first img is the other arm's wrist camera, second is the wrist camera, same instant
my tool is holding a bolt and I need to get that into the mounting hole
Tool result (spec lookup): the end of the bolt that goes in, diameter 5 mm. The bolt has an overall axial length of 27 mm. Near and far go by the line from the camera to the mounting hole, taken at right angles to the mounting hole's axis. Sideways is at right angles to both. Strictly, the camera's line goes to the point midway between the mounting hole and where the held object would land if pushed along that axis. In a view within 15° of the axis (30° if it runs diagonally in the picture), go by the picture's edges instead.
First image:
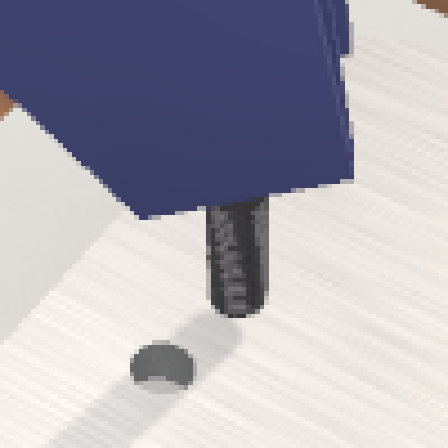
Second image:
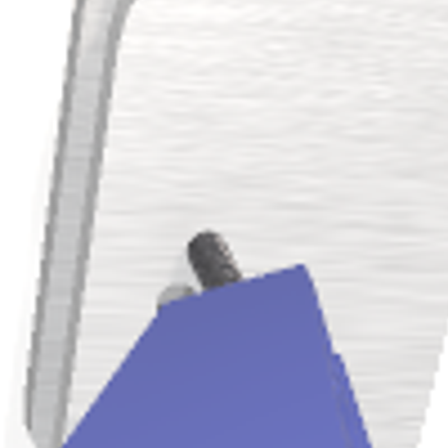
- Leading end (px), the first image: [237, 296]
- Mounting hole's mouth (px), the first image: [162, 368]
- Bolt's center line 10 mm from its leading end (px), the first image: [237, 218]
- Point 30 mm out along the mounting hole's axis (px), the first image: [192, 112]
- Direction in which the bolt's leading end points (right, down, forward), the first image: [0.15, 0.58, 0.80]
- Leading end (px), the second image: [205, 248]
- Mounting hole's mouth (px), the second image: [176, 302]
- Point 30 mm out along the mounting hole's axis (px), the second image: [258, 425]
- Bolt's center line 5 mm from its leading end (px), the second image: [215, 268]
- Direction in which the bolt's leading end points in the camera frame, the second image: [-0.27, -0.50, 0.82]
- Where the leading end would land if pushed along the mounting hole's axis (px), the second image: [200, 240]
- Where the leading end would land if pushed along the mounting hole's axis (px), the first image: [235, 312]

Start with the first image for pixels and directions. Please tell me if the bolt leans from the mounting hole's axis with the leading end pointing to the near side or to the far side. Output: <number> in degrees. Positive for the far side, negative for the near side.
3

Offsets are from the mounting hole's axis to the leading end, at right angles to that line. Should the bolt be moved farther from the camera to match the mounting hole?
No

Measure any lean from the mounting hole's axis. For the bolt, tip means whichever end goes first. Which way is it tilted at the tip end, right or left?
right

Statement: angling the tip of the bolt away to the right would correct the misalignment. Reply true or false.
false

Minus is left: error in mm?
5.3 mm

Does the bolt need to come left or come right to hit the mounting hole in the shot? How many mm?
Left, 5.3 mm
